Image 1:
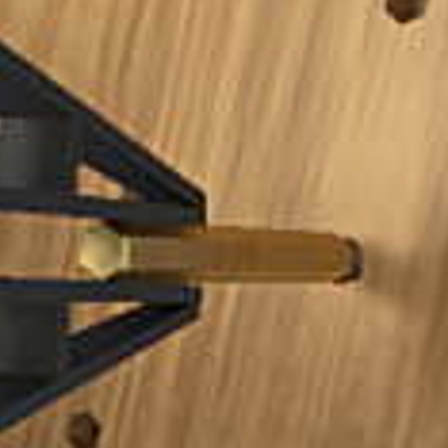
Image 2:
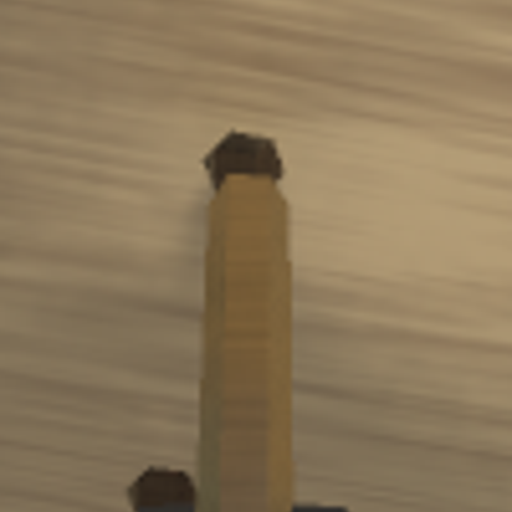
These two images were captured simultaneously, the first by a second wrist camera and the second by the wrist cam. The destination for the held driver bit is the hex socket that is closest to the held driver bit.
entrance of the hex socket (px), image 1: x=342, y=260
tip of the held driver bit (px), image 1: x=333, y=257
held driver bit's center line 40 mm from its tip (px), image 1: x=144, y=252
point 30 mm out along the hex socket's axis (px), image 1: x=195, y=251
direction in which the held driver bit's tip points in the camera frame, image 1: [0.55, 0.04, 0.83]
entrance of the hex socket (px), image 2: x=244, y=166
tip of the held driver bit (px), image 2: x=248, y=202
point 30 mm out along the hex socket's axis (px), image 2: x=248, y=427
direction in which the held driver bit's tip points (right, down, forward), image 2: [0.02, -0.48, 0.88]
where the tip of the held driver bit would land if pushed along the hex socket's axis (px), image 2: x=248, y=176
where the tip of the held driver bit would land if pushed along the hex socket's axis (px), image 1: x=349, y=258
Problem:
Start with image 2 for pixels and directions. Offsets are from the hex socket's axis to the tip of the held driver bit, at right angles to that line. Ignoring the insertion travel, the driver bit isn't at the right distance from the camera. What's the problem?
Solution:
It's too far from the camera.
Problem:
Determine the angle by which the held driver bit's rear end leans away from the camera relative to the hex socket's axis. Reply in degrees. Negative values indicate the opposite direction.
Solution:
4
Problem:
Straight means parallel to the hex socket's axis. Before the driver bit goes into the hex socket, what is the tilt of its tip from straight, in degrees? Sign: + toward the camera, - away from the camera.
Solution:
+4°
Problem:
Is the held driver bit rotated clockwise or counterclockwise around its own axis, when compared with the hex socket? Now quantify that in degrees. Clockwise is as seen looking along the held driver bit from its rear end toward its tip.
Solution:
counterclockwise, 12°
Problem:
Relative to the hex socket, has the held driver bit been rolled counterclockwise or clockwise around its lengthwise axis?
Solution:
counterclockwise
